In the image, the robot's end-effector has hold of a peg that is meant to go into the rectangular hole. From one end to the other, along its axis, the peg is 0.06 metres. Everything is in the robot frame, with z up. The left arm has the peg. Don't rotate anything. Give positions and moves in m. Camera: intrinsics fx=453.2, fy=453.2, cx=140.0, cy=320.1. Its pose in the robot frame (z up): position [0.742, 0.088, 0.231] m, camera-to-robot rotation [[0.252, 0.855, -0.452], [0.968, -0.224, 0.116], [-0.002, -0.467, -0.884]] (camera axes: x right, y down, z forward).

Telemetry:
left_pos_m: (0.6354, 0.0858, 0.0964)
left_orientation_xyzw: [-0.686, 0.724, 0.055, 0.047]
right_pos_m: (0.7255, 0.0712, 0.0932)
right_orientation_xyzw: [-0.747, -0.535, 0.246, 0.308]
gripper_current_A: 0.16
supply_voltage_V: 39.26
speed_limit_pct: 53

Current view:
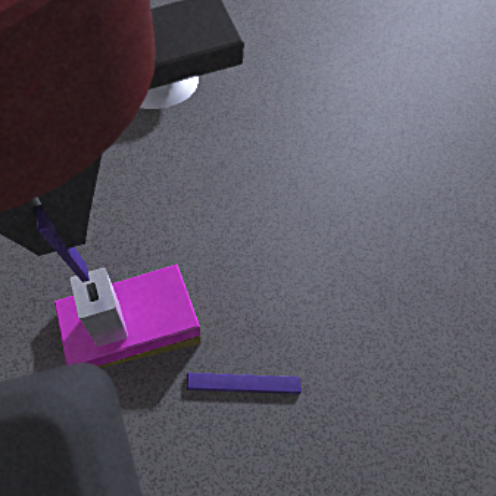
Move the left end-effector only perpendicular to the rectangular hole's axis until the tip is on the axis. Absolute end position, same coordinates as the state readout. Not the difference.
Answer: (0.6387, 0.0858, 0.0964)
